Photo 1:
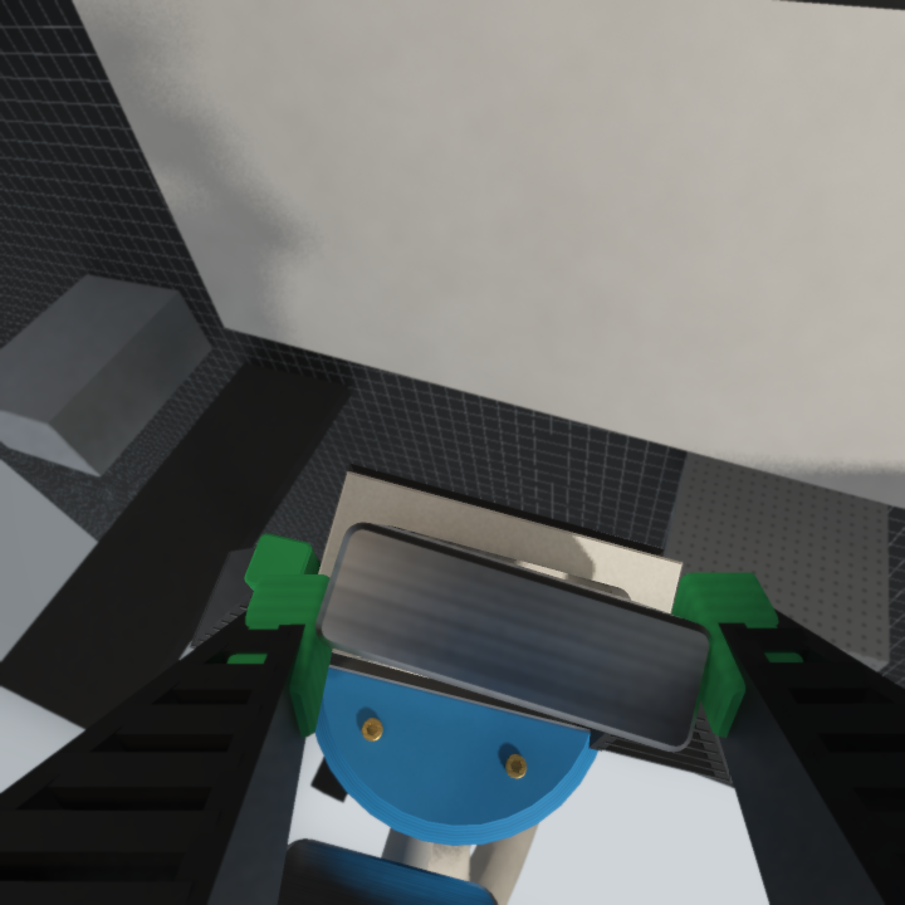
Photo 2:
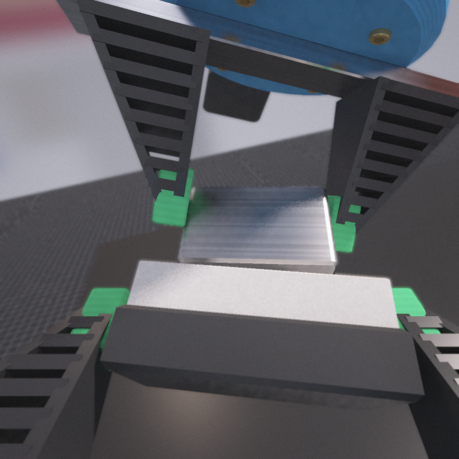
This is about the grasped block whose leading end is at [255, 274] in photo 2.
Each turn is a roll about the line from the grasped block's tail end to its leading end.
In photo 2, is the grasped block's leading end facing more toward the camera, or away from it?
Toward
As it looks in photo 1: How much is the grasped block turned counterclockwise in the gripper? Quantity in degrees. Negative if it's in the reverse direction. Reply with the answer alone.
-17.1
